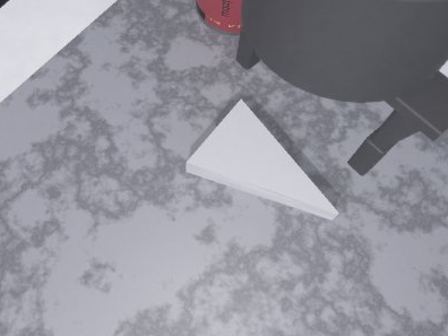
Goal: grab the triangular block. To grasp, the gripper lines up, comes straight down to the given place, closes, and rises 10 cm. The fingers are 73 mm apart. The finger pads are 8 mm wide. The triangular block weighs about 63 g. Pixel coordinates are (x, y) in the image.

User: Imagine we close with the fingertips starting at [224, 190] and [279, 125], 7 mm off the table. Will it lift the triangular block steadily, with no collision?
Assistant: Yes.
